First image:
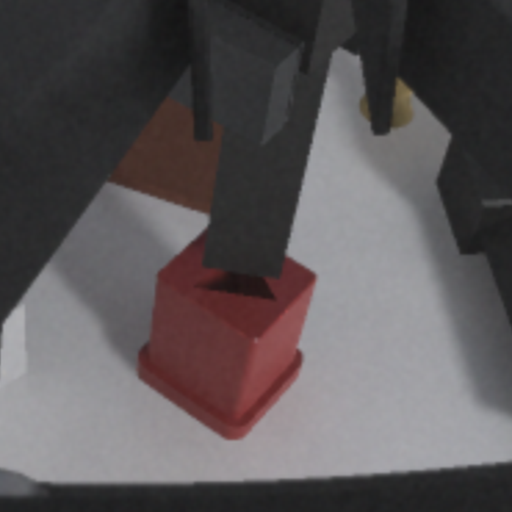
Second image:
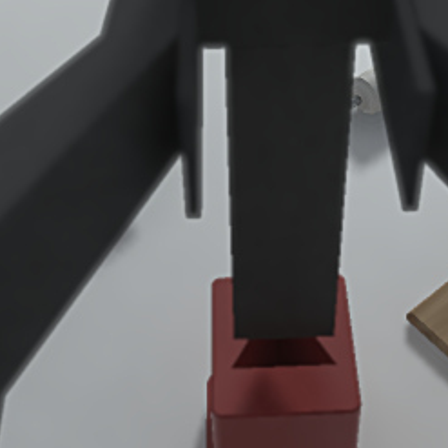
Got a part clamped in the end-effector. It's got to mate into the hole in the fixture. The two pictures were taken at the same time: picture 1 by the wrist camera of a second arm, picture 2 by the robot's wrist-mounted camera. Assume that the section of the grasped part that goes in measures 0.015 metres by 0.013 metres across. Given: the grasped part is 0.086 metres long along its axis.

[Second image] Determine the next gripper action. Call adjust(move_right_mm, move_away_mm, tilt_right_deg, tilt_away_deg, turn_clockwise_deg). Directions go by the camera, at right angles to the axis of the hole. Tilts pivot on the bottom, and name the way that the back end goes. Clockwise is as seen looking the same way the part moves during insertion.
adjust(0.0, -0.3, 0, 0, 0)
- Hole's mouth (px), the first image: (237, 275)
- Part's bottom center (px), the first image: (243, 256)
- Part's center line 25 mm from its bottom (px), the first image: (260, 169)
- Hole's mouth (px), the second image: (282, 339)
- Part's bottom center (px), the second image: (282, 312)
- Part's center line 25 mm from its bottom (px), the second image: (284, 201)
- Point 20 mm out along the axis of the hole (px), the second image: (282, 256)
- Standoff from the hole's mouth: 6 mm
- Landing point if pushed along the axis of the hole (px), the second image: (282, 338)
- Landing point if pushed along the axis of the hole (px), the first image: (239, 276)
